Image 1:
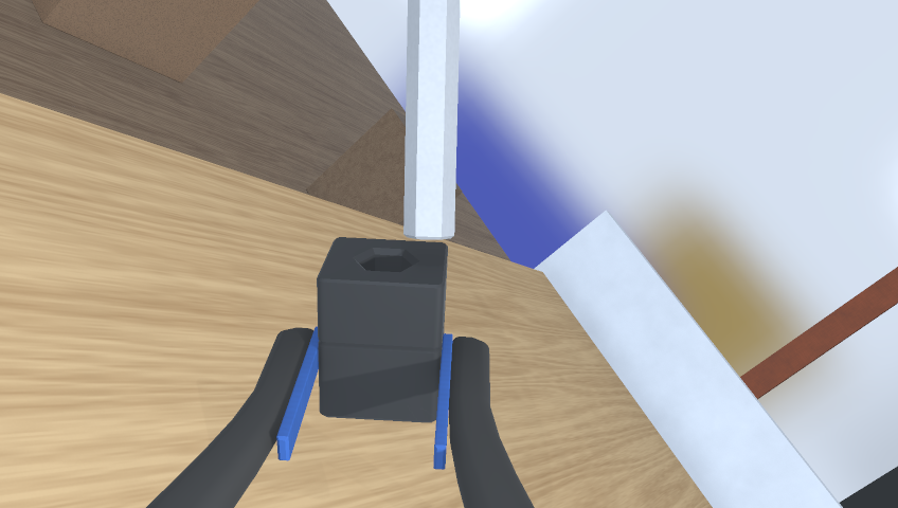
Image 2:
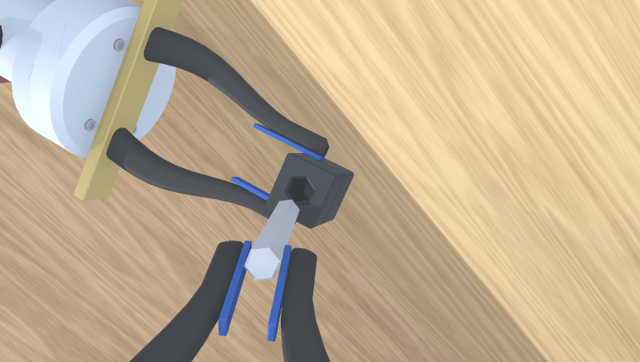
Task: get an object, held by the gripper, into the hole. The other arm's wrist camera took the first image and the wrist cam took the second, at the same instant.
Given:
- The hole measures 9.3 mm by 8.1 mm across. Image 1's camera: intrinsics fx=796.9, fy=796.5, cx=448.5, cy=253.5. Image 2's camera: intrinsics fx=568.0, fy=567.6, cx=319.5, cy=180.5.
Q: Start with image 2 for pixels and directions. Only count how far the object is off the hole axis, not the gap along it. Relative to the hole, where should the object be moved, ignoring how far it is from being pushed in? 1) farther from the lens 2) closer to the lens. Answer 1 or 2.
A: 2
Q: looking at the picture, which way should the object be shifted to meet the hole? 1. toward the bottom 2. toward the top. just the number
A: 2
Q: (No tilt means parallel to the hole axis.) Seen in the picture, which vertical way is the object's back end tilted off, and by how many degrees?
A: Down, 9°
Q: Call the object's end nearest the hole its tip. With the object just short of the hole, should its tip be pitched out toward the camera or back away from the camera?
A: Out toward the camera
